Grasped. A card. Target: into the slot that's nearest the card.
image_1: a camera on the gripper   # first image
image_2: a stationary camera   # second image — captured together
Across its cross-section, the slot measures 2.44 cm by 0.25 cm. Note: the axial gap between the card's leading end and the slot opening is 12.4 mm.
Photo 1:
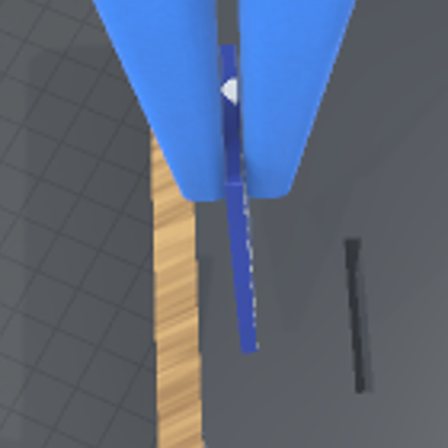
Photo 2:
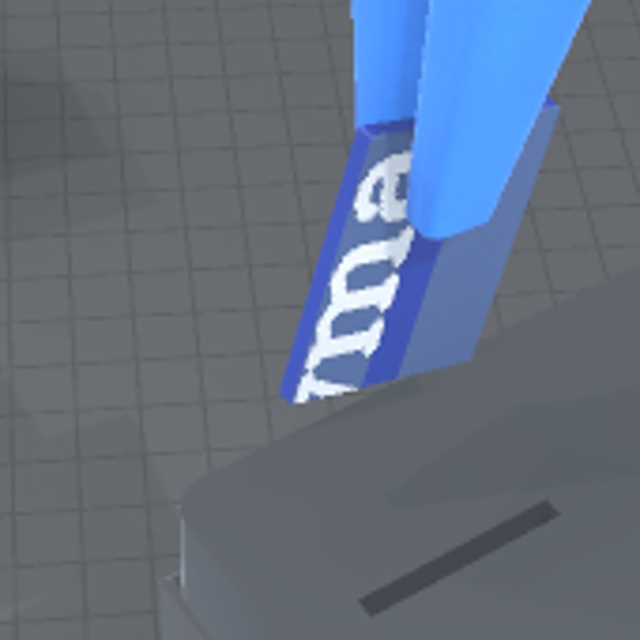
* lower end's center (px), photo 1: (246, 284)
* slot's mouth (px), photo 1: (358, 313)
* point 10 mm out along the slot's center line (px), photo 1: (363, 286)
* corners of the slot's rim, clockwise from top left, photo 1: (344, 238), (360, 238), (373, 392), (356, 393)
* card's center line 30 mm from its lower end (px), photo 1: (231, 123)
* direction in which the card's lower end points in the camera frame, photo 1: [0.06, 0.59, 0.81]
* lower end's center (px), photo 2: (377, 377)
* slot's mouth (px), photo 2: (461, 556)
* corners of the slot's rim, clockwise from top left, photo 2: (357, 600), (546, 499), (561, 514), (371, 617)
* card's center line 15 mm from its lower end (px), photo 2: (415, 260)
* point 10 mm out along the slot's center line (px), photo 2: (469, 495)
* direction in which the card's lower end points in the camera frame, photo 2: [-0.25, 0.79, 0.56]
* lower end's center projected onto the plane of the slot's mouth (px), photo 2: (371, 455)
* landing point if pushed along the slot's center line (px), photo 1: (247, 318)

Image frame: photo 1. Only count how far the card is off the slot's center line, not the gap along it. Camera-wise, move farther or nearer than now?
Farther

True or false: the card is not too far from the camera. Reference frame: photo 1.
True

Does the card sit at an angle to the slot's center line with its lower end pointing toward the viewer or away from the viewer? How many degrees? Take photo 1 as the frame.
toward, 16°

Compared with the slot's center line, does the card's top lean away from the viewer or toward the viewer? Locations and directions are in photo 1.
away

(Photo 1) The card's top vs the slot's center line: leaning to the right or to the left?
left

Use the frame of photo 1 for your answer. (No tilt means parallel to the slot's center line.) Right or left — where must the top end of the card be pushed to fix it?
It must be pushed to the right.

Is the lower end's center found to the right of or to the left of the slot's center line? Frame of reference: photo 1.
left

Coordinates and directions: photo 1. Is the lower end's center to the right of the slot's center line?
no

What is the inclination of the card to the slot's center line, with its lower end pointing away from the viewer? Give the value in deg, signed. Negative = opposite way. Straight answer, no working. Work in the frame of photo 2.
-12

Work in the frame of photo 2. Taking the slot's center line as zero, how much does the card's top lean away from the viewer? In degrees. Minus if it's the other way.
12
